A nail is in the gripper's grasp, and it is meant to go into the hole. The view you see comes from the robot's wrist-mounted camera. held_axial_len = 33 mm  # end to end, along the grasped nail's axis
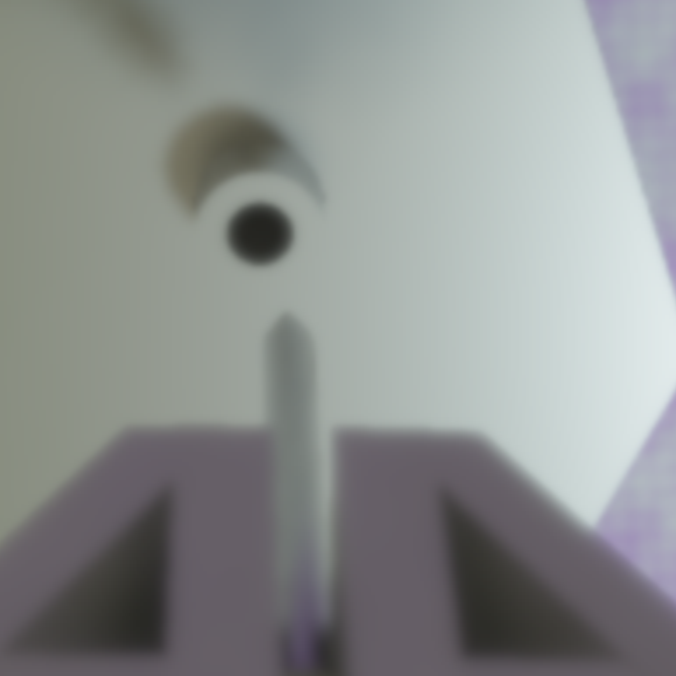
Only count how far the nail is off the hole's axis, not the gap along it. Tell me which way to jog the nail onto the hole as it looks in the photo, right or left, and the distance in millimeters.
Left, 1 millimeter
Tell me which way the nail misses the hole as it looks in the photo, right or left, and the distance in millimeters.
Right, 1 millimeter
